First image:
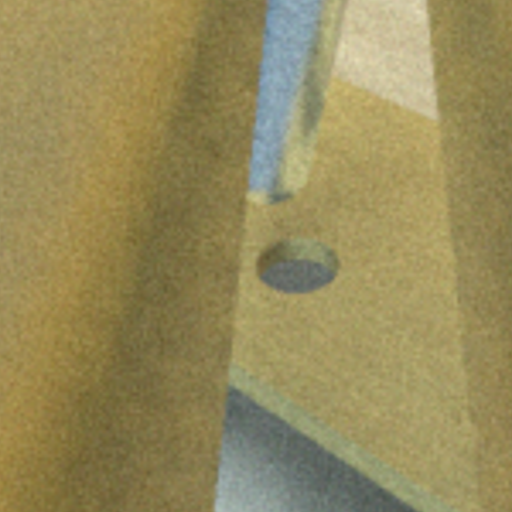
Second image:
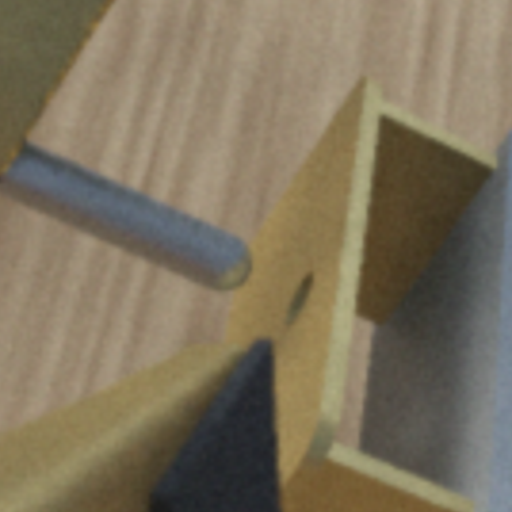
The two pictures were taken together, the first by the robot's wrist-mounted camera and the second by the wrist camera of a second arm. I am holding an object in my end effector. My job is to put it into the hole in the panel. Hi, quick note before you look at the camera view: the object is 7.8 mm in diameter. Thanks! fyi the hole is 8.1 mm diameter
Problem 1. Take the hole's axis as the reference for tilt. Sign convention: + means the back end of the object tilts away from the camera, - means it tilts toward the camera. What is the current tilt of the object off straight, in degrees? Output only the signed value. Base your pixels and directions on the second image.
+12
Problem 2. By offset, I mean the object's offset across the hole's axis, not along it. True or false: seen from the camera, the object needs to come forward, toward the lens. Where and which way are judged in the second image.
False
